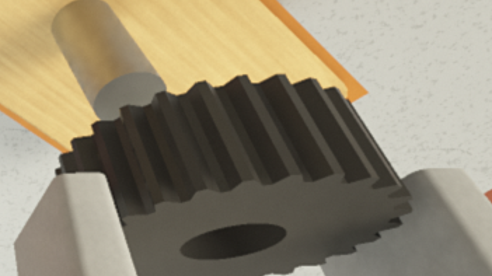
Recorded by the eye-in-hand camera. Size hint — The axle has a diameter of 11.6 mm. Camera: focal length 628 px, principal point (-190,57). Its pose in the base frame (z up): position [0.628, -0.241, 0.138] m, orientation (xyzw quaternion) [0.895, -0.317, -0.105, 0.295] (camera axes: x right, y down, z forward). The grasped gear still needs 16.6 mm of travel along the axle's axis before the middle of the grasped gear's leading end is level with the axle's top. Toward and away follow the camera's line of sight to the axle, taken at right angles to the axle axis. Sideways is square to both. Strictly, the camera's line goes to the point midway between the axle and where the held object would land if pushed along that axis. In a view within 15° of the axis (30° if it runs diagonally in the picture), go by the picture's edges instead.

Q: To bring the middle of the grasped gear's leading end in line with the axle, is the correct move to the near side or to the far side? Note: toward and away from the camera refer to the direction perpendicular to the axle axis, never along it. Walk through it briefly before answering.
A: Leading end at (192,152), axle at (129,99)
Gap along the axis ≈ 16.6 mm
Pushed straight on, it lands at (141,78)
Its miss has a component of 14.1 px to the near side
Scale that way ≈ 4.42 px/mm
Offset = 14.1 / 4.42 = 3.2 mm
Final answer: far side

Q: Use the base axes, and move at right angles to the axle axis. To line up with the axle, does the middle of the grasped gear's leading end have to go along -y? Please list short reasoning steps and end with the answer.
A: Move right ≈ -3.3 mm, along [1.00, 0.00, 0.00]
Move to the far side ≈ 3.2 mm, along [0.00, -1.00, 0.00]
y: -3.3 × 0.0 + 3.2 × -1.0 = -3.2 mm
Final answer: yes

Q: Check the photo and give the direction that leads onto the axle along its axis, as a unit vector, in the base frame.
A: [0.00, 0.00, -1.00]

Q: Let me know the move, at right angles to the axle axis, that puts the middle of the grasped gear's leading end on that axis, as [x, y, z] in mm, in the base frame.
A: [-3.3, -3.2, 0.0]

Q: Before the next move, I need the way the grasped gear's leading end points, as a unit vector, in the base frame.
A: [0.16, 0.21, -0.96]

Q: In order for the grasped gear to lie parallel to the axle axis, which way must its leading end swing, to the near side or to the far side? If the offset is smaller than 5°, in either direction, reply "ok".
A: far side

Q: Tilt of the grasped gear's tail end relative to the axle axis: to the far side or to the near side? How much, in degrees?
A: far side, 12°
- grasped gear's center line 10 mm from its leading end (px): (222,220)
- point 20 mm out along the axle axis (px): (188,193)
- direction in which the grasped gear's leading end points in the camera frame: [-0.01, -0.79, 0.62]
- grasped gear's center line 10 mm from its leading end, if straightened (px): (231,209)
